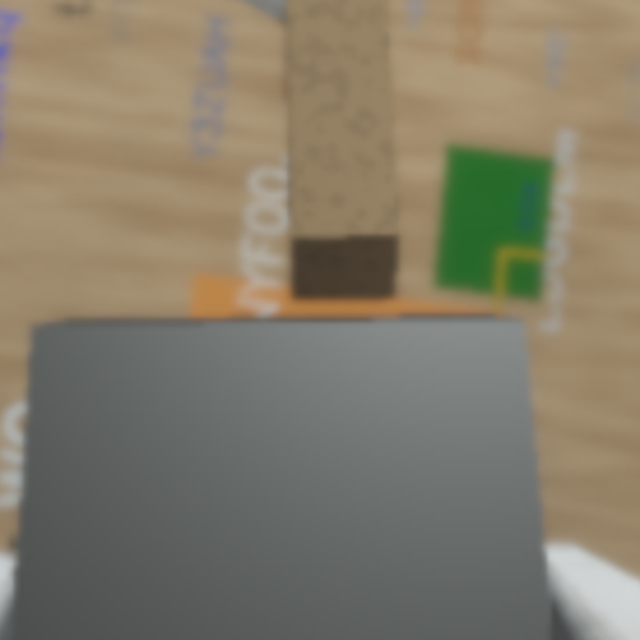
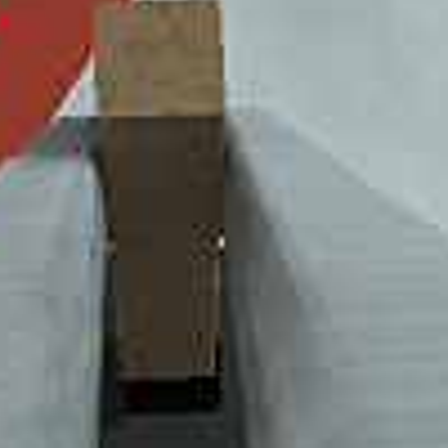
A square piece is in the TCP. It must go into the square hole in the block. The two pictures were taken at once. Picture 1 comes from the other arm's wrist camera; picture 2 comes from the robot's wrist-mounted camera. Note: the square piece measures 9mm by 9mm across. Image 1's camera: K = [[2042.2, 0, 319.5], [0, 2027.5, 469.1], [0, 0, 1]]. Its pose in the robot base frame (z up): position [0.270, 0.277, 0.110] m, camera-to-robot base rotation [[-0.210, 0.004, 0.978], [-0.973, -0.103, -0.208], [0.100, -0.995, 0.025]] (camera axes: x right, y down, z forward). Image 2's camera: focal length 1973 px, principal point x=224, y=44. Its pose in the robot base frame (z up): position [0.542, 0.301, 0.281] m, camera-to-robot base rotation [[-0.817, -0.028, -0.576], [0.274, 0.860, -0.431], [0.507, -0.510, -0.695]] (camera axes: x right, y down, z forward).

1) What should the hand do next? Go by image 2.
It's lined up and straight, so push it straight in.
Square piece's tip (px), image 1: x=344, y=269
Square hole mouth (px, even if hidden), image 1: x=348, y=363
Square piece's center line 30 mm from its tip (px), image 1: x=334, y=6
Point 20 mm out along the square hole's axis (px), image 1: x=341, y=172
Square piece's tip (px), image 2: x=166, y=333
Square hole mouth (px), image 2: x=169, y=363
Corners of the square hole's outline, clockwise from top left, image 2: x=117, y=317, x=216, y=312, x=222, y=410, x=119, y=415
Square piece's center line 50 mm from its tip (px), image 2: x=160, y=117
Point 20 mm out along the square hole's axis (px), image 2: x=166, y=296
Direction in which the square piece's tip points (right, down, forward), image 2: [-0.02, 0.45, 0.89]
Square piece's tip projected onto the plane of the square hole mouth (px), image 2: x=167, y=364
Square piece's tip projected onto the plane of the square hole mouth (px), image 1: x=347, y=364
